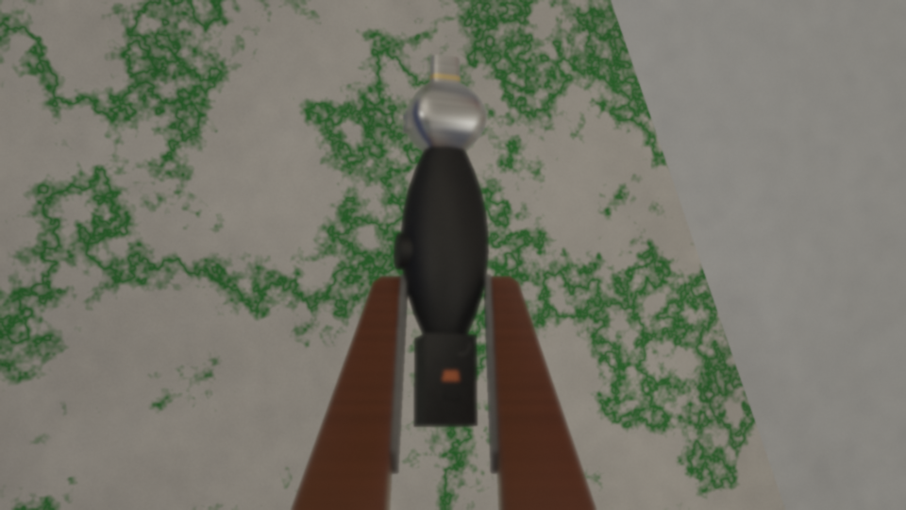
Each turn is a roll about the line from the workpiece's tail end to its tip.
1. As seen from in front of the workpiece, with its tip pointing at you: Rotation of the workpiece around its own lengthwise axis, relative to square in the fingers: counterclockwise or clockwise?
counterclockwise
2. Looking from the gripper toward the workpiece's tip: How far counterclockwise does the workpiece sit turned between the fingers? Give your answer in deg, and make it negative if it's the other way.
-15
